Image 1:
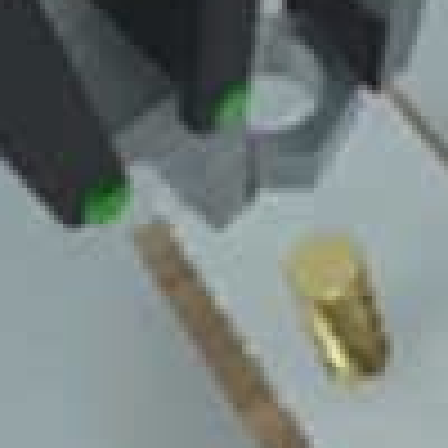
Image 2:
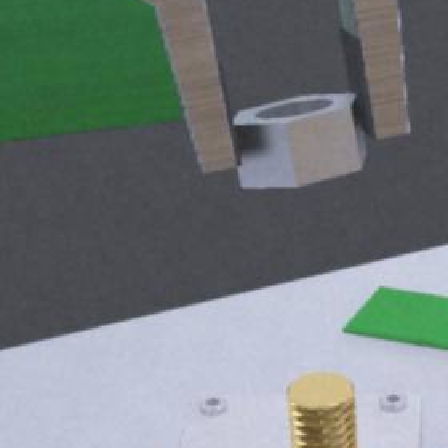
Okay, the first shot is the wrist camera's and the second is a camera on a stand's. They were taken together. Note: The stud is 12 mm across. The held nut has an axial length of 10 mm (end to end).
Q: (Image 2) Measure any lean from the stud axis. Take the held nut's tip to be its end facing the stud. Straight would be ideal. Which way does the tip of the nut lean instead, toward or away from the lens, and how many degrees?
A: Toward the lens, 12.3°
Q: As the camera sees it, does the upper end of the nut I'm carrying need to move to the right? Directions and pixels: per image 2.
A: Yes
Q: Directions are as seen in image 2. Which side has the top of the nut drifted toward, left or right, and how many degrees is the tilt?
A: Left, 6.1°
